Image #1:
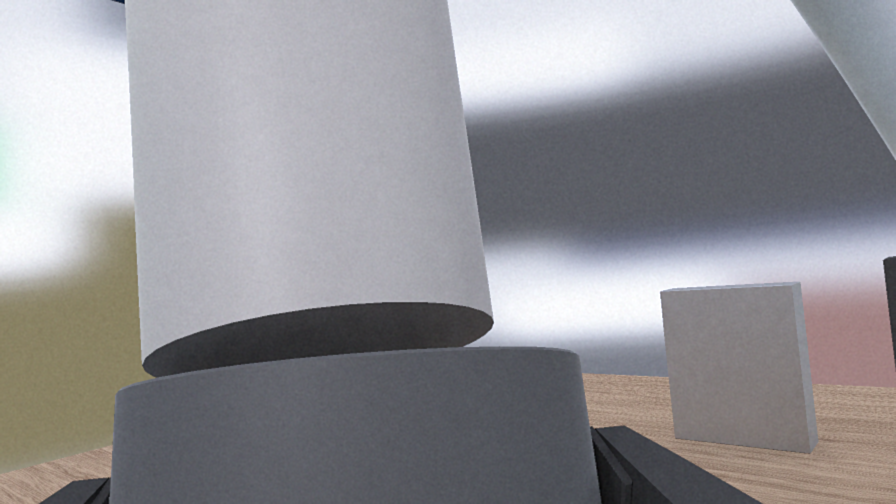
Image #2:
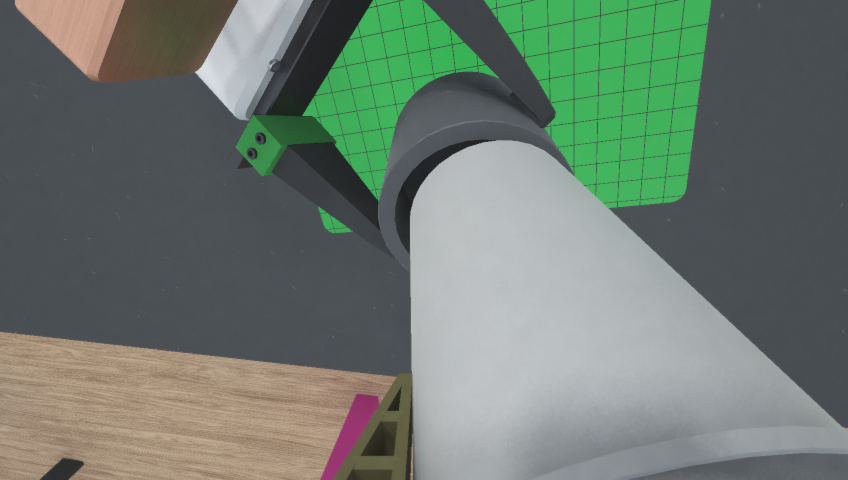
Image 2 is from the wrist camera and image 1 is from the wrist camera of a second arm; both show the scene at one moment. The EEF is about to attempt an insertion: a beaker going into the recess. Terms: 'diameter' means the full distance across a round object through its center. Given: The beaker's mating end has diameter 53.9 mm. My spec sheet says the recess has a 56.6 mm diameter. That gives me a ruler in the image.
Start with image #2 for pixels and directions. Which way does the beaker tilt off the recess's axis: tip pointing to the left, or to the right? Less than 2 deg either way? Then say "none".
Left
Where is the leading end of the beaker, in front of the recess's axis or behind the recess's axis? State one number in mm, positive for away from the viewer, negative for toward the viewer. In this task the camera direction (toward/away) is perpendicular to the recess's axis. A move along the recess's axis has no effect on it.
-1.7
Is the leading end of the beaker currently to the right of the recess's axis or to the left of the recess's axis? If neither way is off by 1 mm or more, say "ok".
Right
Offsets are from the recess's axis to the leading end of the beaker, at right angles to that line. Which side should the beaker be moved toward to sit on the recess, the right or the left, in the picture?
left
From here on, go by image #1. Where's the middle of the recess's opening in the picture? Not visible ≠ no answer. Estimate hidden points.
(361, 377)
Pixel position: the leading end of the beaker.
(329, 351)
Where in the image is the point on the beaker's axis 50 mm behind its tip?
(303, 90)
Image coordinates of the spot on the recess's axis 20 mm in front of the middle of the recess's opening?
(354, 255)
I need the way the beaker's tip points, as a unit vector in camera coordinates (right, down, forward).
[0.16, 0.93, -0.33]
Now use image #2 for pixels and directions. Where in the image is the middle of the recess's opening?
(476, 219)
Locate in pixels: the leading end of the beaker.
(491, 219)
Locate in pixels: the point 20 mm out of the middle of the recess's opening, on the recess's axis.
(483, 255)
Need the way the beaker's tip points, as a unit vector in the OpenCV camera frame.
[-0.10, -0.60, 0.79]
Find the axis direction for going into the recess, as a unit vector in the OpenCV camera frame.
[0.00, -0.60, 0.80]
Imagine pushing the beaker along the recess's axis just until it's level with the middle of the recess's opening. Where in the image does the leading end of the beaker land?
(489, 212)
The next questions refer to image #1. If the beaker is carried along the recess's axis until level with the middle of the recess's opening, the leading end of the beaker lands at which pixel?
(330, 380)
